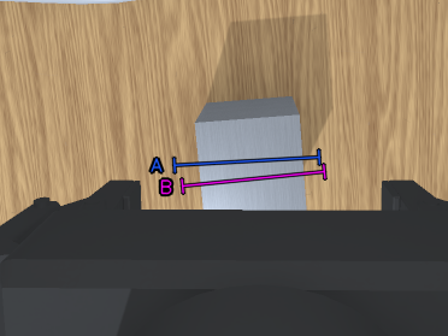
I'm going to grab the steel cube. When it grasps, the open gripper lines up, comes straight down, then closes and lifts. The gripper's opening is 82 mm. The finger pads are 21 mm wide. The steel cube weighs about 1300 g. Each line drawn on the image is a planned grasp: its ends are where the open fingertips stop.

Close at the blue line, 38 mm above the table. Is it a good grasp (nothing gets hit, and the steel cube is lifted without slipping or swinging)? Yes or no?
Yes
